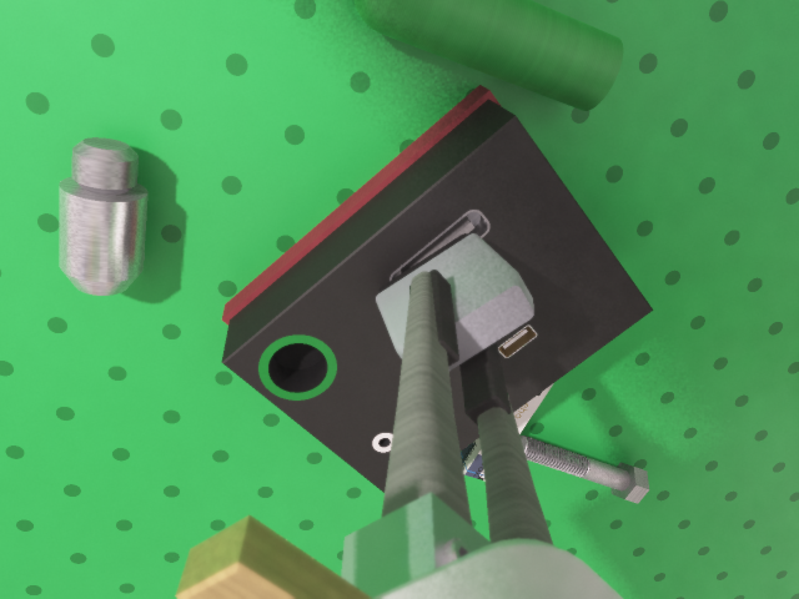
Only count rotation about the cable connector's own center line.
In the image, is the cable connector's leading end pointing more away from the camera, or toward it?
away

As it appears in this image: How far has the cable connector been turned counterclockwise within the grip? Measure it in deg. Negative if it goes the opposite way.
-9

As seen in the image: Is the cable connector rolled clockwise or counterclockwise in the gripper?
clockwise
